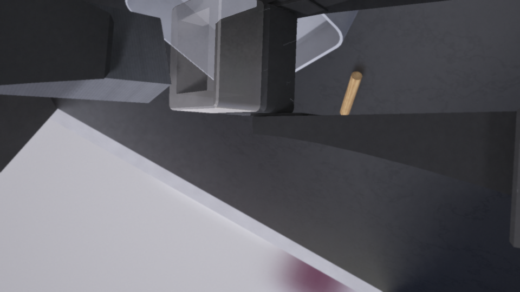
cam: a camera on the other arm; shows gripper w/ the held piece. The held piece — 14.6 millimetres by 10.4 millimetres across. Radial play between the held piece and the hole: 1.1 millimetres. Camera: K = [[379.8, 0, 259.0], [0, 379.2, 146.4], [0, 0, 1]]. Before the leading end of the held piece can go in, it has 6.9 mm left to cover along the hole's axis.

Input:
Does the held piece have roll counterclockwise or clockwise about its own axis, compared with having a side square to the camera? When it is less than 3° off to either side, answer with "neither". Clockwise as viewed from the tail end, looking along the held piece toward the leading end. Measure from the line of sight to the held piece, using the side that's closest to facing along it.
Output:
counterclockwise
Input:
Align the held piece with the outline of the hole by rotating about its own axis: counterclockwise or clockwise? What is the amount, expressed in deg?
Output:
18° clockwise
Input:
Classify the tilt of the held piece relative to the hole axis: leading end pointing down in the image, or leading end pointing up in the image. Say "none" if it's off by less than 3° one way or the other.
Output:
none
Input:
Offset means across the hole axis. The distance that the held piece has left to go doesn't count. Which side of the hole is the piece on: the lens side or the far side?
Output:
the far side
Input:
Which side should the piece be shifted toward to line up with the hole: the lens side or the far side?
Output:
the lens side
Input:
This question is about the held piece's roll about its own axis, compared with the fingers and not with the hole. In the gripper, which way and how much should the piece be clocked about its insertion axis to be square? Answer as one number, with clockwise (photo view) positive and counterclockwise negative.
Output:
26°
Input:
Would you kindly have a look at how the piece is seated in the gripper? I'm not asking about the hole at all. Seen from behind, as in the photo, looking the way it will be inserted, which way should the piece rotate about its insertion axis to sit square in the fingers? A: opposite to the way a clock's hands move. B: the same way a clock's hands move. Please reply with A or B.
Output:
B
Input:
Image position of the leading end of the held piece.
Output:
[155, 61]
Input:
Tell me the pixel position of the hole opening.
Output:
[191, 53]
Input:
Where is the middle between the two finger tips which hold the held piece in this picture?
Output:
[90, 48]
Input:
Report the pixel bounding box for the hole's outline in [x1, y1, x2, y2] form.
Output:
[176, 7, 209, 93]
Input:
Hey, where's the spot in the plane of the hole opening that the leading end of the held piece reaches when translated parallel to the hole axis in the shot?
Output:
[184, 66]
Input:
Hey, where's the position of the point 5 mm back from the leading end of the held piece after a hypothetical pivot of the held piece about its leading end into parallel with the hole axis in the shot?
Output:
[132, 58]
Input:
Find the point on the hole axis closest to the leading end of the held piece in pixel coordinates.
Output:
[162, 47]
